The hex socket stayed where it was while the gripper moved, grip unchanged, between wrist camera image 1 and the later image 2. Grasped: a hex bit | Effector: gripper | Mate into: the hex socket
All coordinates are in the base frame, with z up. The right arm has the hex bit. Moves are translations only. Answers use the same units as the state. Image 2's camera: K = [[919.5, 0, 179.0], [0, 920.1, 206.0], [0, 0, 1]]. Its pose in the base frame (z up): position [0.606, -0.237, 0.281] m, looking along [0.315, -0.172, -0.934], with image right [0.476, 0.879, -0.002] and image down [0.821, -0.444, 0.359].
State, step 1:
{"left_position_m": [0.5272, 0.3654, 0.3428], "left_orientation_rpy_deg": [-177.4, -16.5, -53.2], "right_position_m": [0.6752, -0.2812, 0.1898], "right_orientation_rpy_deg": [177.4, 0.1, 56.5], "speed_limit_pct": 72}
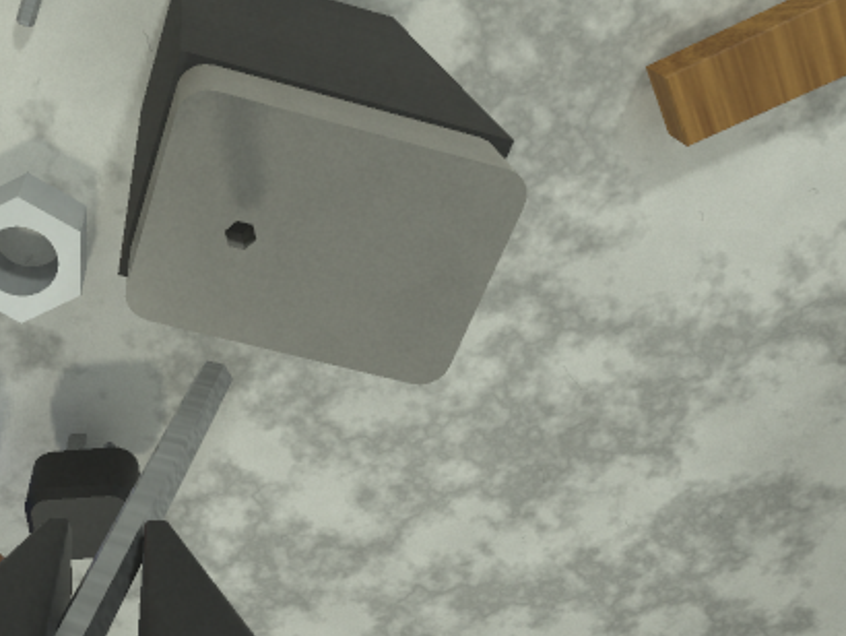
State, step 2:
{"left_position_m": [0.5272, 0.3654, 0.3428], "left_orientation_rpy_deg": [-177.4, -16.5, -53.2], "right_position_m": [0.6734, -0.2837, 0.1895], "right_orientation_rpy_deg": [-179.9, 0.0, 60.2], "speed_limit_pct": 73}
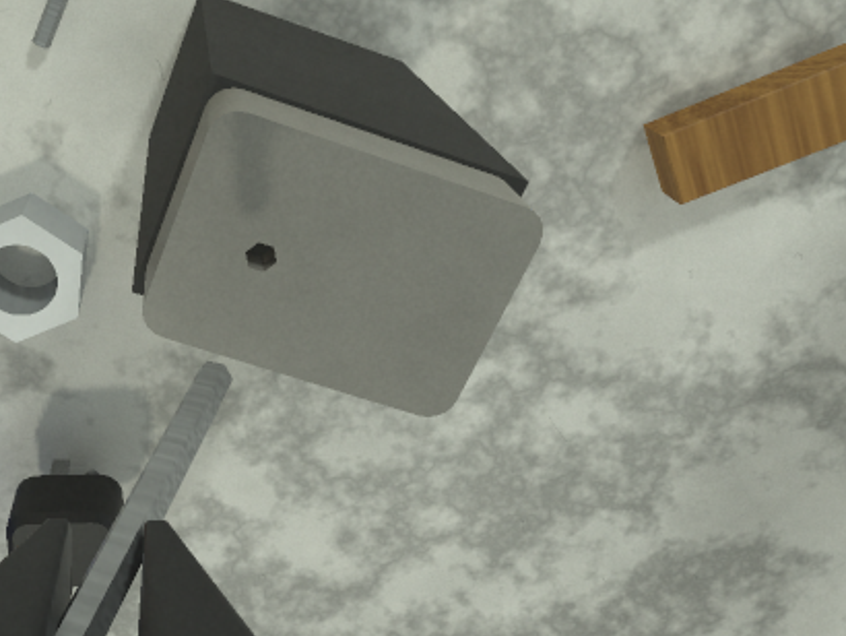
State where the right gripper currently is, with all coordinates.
[0.6734, -0.2837, 0.1895]
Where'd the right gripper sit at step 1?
[0.6752, -0.2812, 0.1898]
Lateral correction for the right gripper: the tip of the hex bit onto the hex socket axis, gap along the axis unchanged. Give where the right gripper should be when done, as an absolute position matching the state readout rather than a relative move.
[0.6708, -0.2720, 0.1895]
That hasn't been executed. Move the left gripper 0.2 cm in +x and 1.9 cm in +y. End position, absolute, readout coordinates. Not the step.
[0.5292, 0.3844, 0.3428]
